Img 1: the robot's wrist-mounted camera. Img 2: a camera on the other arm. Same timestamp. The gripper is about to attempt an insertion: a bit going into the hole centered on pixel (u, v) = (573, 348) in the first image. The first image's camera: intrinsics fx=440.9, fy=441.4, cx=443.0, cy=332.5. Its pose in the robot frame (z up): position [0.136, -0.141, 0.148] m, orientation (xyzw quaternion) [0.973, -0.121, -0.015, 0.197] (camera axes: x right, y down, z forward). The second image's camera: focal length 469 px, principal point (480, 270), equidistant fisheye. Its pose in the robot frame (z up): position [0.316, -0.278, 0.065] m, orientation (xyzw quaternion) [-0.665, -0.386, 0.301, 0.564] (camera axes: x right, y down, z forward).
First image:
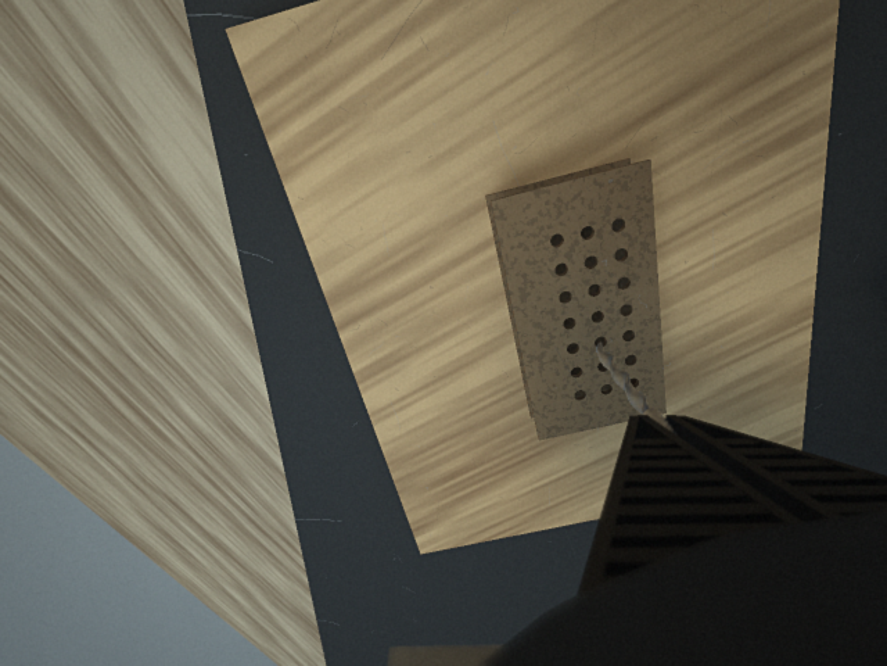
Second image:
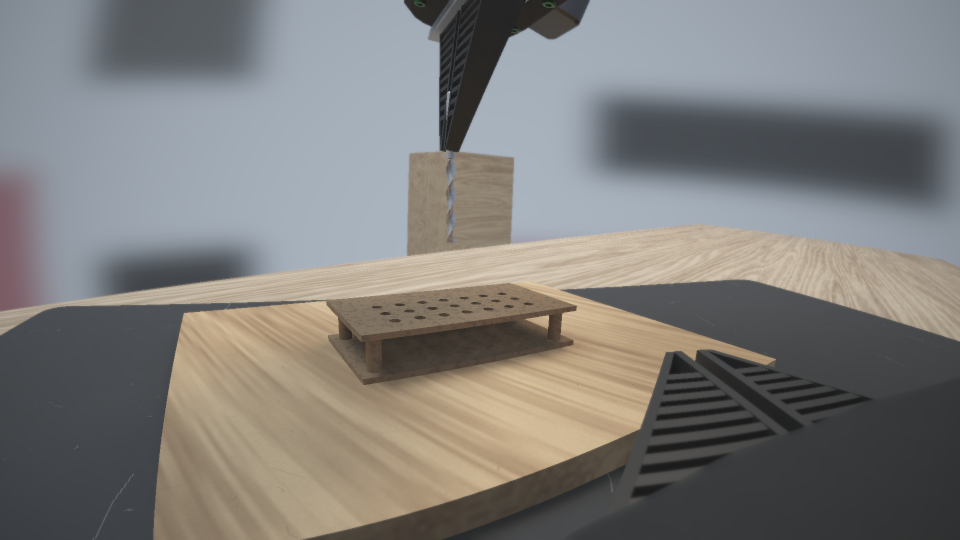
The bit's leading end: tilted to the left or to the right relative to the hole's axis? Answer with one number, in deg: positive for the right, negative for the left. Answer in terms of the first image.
0

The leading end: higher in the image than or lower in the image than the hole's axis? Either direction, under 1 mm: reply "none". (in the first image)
higher

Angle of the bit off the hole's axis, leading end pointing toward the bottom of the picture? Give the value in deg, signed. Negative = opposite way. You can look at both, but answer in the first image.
-1
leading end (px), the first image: (599, 348)
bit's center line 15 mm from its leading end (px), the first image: (621, 376)
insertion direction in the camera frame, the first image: [-0.02, -0.39, 0.92]
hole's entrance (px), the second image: (422, 302)
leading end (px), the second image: (450, 242)
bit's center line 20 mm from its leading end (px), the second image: (450, 187)
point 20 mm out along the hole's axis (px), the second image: (423, 248)
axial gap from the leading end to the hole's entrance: 22.1 mm
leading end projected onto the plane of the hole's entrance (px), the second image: (449, 301)
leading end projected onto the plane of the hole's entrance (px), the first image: (575, 318)

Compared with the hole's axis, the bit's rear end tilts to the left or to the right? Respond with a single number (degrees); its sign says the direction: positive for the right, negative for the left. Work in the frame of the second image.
-1
